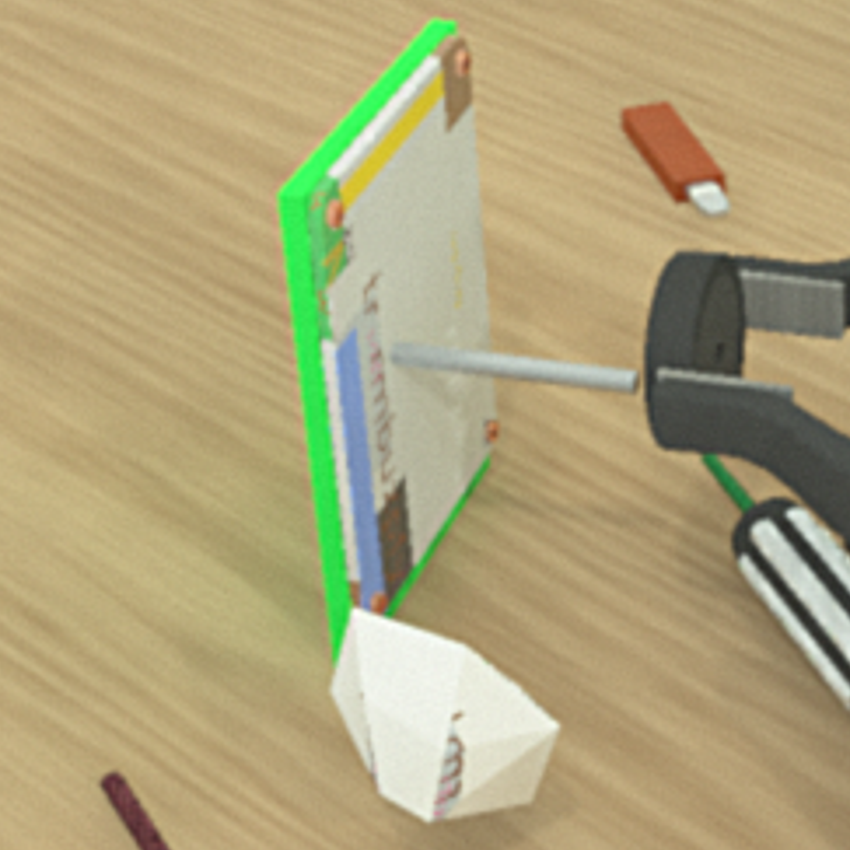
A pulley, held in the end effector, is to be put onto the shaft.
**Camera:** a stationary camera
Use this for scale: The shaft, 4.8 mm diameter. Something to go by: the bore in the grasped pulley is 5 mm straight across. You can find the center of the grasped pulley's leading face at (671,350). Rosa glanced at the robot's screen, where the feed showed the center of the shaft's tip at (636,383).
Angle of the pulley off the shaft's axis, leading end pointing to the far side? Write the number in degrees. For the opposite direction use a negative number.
1

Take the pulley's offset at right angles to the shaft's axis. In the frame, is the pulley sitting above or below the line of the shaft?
Above

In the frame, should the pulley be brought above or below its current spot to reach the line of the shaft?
Below

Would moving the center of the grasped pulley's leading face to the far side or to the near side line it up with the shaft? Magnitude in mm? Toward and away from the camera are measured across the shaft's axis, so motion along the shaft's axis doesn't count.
Hard to tell from this view: probably between 5.0 mm to the near side and 6.0 mm to the far side. I'd look again from closer, or from another side.

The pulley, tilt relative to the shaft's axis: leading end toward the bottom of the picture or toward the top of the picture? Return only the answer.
down
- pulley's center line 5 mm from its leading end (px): (696,352)
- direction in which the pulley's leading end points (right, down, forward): [-0.96, -0.10, 0.26]
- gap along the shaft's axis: 5.6 mm
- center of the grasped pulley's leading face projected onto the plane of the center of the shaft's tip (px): (644,347)
